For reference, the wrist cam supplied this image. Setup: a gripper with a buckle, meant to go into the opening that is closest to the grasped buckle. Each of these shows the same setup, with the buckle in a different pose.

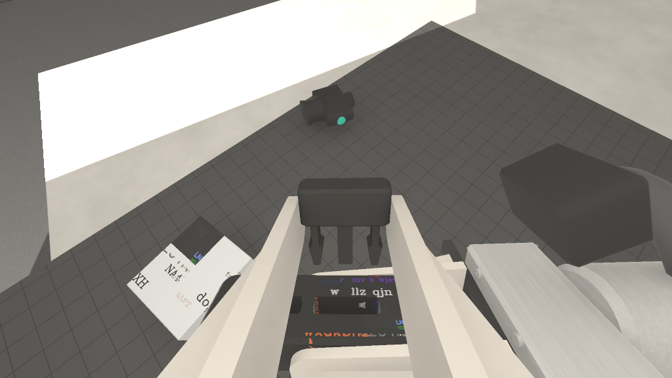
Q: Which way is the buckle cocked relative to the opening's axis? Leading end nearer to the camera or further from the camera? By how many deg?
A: 0°

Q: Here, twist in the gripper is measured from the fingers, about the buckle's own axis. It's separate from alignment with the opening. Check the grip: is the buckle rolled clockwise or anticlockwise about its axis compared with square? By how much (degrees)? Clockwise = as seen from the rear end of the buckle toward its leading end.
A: 0°

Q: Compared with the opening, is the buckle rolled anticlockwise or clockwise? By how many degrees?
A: 0°

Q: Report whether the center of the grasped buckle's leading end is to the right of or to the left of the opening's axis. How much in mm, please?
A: 0.0 mm

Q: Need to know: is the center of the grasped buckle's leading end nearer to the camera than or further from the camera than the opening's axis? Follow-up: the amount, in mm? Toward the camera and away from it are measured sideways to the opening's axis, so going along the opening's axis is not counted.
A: 0.0 mm

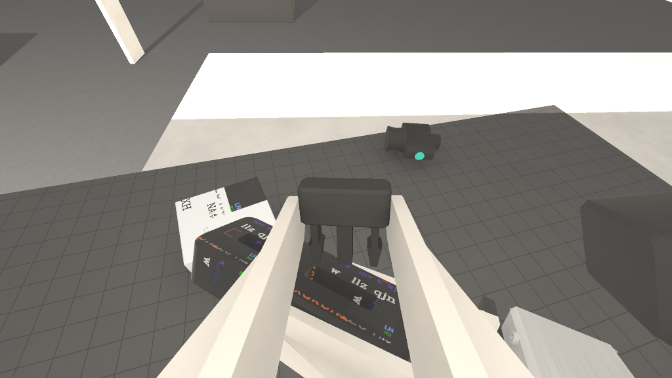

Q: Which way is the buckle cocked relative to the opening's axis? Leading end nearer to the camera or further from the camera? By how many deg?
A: Further, 12°

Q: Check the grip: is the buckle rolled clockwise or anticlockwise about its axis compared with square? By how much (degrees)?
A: Clockwise, 5°

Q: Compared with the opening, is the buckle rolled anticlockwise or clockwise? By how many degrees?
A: Anticlockwise, 18°

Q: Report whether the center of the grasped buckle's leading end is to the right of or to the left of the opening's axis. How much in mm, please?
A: Left, 1.3 mm

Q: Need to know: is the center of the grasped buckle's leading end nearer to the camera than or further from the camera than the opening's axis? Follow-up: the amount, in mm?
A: Further, 5.1 mm

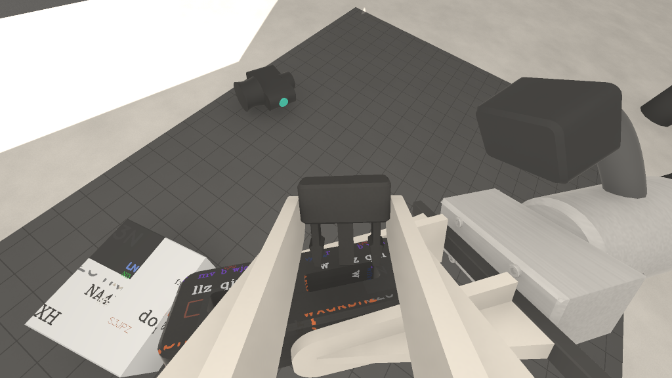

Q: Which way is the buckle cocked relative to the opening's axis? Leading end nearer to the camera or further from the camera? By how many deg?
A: Nearer, 7°

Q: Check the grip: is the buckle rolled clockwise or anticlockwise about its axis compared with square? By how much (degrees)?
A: 0°

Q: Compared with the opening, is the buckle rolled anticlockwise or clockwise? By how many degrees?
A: Clockwise, 16°

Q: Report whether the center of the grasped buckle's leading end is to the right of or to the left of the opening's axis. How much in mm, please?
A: Right, 2.1 mm

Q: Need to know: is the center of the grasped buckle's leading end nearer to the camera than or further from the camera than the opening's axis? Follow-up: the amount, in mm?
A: Further, 2.4 mm

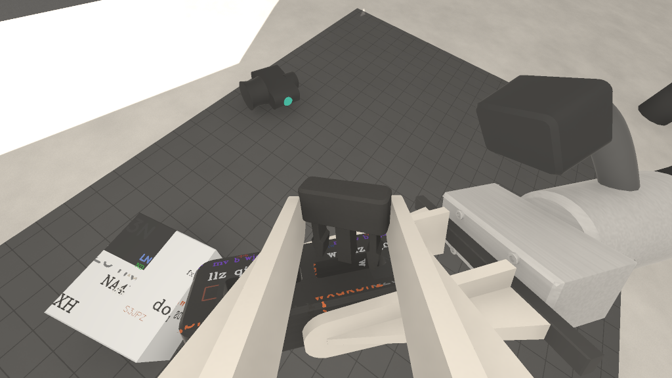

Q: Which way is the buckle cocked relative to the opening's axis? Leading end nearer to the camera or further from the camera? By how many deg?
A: Further, 6°

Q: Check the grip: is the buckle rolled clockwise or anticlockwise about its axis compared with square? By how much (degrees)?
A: Clockwise, 18°

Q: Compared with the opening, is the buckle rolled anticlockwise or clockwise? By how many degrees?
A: Clockwise, 34°

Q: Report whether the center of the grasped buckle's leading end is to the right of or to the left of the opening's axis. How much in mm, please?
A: Left, 0.6 mm

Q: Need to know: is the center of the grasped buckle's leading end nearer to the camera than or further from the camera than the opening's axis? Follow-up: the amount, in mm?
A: Nearer, 0.2 mm

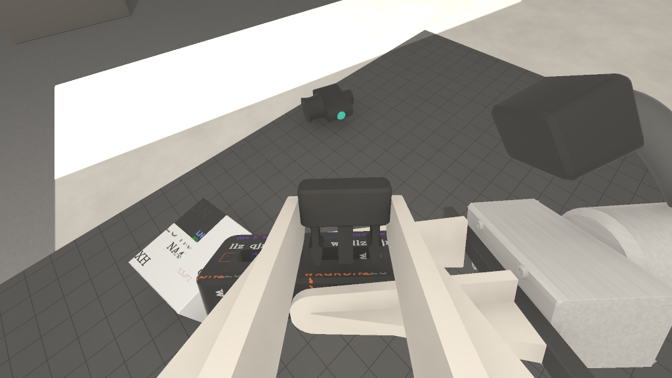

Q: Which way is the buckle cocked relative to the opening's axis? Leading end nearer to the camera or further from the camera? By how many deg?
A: Further, 5°

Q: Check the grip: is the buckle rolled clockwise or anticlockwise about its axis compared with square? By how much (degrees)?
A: Anticlockwise, 2°

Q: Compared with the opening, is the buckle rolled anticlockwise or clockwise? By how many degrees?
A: Anticlockwise, 2°

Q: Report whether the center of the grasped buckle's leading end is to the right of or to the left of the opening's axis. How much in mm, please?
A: Left, 0.7 mm

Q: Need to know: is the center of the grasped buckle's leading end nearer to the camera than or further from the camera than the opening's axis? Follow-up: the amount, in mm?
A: Nearer, 10.1 mm

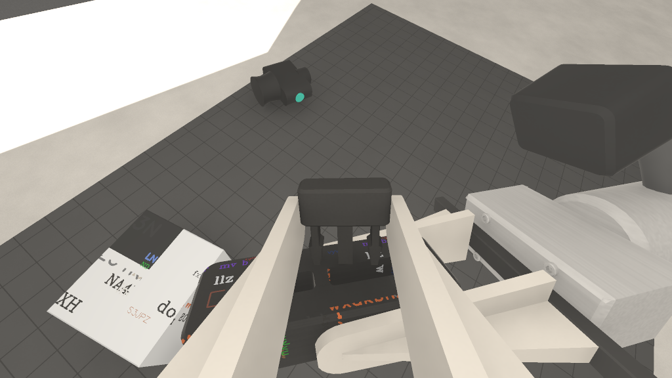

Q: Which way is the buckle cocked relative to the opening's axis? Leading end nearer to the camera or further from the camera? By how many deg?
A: 0°

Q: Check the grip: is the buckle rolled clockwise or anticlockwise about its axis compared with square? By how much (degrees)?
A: 0°

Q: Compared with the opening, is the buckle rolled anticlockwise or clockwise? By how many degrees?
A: Clockwise, 14°

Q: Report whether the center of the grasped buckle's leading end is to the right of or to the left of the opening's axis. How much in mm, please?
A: Left, 8.0 mm

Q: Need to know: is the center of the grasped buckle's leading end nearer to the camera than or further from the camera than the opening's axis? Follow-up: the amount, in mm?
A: Further, 5.6 mm

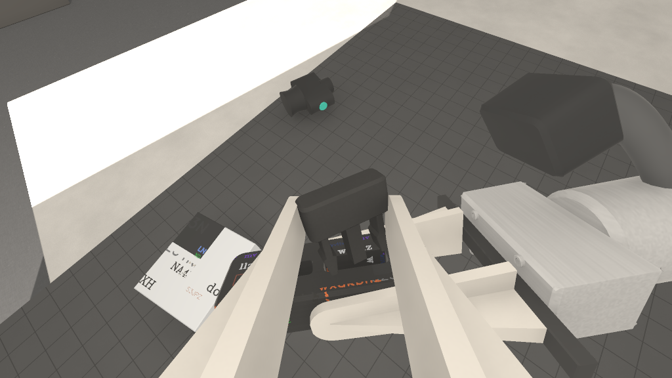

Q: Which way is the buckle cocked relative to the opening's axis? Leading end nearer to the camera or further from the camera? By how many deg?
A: Further, 3°

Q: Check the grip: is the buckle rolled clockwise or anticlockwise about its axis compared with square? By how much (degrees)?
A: Anticlockwise, 25°

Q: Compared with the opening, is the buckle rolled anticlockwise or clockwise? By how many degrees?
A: Anticlockwise, 19°

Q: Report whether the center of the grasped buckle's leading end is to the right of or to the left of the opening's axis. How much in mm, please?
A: Right, 0.7 mm

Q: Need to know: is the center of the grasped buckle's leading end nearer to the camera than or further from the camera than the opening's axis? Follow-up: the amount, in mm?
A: Nearer, 11.1 mm

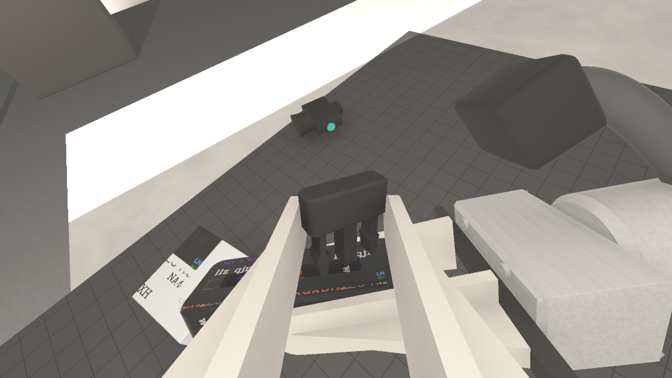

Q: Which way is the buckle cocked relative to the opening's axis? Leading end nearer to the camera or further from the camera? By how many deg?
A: Further, 8°

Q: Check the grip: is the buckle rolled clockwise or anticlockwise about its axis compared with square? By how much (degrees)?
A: Anticlockwise, 32°

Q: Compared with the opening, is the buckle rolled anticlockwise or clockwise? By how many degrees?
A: Anticlockwise, 32°

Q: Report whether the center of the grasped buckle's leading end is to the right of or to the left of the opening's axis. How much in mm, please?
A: Right, 8.0 mm

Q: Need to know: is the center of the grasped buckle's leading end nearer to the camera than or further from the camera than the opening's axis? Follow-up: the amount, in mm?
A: Nearer, 7.7 mm
